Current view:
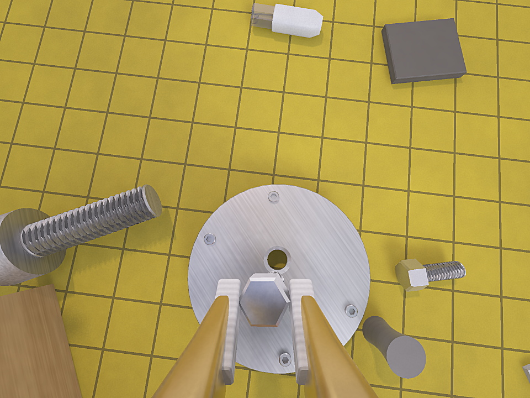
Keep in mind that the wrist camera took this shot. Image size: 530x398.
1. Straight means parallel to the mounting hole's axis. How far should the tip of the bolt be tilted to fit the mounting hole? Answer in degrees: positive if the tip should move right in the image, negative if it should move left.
-8°
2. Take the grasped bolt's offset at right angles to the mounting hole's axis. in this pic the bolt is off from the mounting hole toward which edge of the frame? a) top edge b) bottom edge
b
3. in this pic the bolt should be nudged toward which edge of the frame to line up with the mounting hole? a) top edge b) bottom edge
a
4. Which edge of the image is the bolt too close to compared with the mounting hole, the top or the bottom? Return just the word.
bottom
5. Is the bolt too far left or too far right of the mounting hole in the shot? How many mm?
Left, 2.8 mm
